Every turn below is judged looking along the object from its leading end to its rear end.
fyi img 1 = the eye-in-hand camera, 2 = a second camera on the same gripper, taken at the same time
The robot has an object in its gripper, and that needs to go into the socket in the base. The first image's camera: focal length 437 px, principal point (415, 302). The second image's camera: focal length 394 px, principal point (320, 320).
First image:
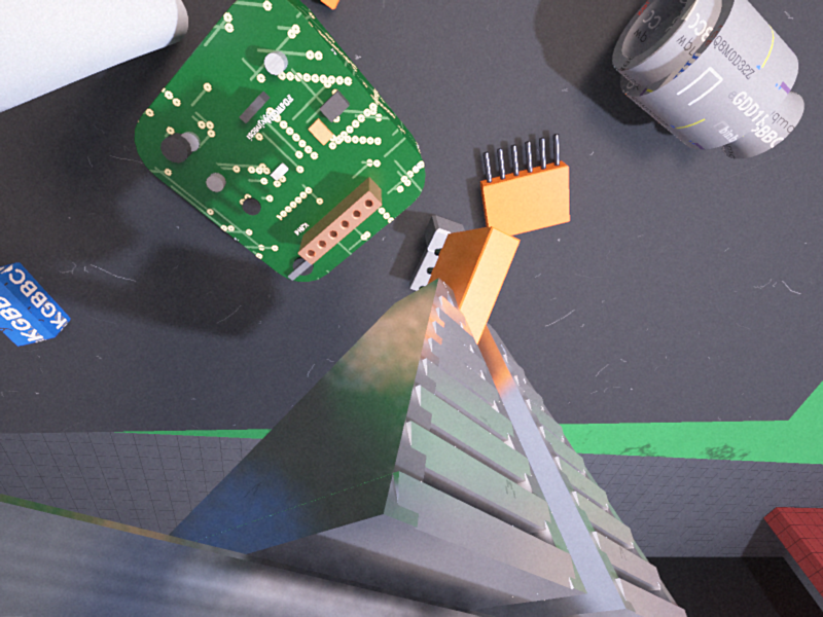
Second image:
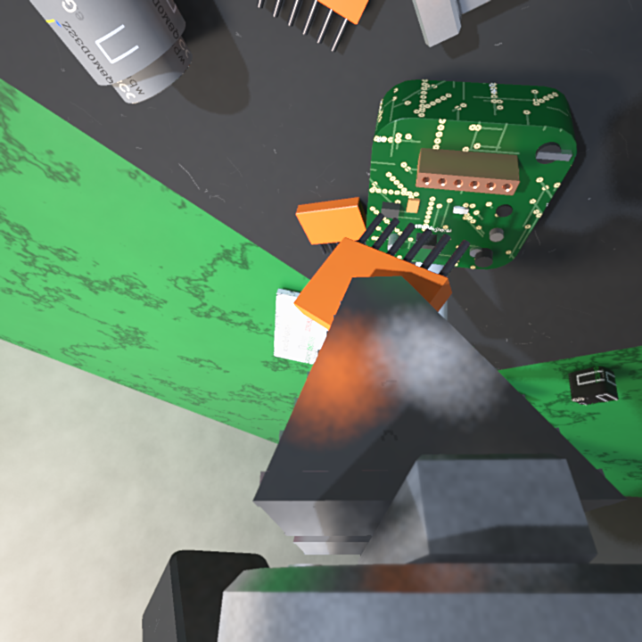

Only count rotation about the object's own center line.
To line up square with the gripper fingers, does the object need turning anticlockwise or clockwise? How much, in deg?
15° anticlockwise
